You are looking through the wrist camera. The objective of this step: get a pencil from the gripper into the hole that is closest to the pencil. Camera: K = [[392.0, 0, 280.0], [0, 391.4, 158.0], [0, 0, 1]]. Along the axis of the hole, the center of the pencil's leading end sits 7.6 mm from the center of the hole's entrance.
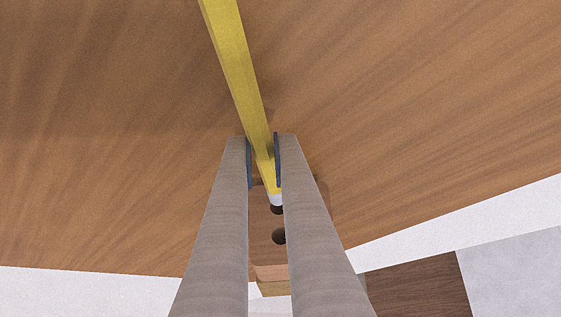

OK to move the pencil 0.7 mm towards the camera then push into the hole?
No. Tilt the pencil's back end 4° right, pivoting on its leading end. Then make that move, and guide it straight in.

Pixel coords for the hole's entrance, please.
[278, 206]

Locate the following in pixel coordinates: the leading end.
[278, 198]

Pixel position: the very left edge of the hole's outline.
[269, 207]

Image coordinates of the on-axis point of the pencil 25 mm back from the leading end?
[270, 174]

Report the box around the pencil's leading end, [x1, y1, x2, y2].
[271, 192, 284, 204]

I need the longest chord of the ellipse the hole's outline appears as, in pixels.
18

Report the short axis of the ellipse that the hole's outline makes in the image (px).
17

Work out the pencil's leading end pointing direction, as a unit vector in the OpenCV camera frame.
[0.11, 0.46, 0.88]

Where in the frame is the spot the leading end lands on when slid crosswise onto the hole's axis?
[278, 200]

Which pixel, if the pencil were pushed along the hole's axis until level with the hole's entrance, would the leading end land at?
[278, 204]

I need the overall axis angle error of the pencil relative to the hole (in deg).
4
